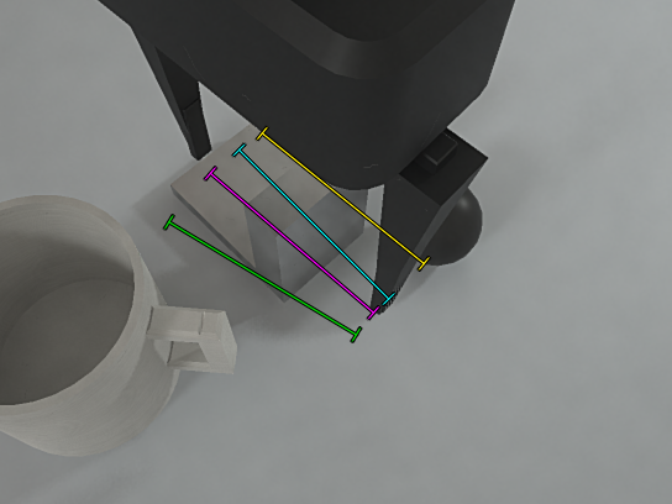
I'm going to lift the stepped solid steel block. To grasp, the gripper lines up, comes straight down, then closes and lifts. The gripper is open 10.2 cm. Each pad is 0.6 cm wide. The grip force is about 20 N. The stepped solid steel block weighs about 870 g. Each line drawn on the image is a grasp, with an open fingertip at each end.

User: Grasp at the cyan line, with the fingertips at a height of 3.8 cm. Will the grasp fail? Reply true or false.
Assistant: false
